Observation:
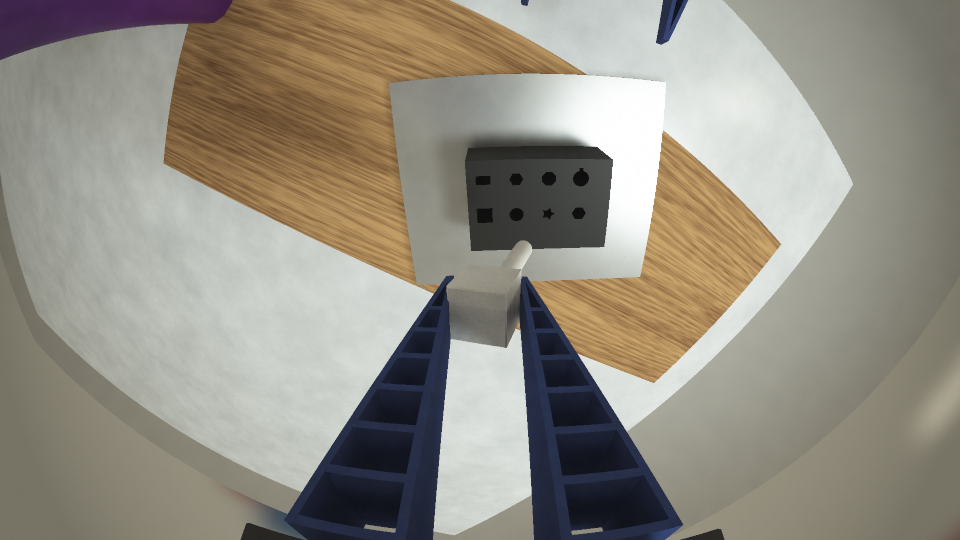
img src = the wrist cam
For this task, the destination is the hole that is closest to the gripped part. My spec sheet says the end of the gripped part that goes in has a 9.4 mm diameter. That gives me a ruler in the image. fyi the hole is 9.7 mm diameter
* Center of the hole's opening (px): (516, 214)
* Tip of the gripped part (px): (523, 248)
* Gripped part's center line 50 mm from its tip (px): (499, 285)
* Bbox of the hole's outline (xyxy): [509, 208, 523, 221]
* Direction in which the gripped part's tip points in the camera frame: [0.30, -0.35, 0.89]
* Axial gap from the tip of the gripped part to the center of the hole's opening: 56.3 mm
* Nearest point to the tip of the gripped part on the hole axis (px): (523, 255)
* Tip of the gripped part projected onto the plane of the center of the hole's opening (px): (516, 209)

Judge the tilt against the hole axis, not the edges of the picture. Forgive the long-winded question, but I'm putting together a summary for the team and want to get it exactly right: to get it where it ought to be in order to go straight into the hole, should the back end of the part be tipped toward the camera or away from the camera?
Away

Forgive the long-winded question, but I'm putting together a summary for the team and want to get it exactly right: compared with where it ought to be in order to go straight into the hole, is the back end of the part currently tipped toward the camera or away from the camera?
Toward

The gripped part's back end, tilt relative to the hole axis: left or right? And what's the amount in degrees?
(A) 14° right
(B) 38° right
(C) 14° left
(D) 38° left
C

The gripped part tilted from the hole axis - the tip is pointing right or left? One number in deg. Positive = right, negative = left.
+14

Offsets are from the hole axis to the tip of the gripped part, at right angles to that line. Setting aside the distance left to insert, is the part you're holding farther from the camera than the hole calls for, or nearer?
Nearer
